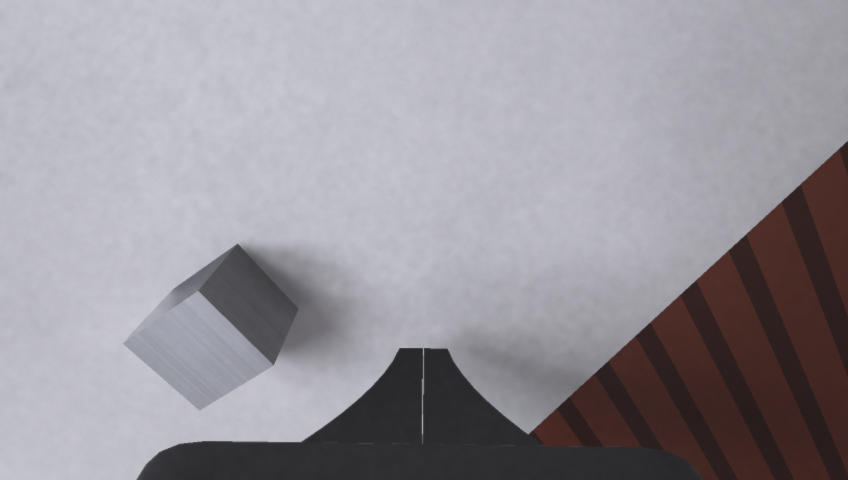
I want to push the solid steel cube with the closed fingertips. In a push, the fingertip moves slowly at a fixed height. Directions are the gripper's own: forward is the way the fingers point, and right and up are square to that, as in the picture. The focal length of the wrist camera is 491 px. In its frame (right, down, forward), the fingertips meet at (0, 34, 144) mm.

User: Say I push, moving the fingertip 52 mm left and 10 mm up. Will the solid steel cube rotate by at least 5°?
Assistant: No

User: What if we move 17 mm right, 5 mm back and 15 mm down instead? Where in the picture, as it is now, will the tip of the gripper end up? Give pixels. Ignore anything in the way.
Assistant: (480, 407)

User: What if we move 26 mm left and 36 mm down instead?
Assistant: (342, 444)
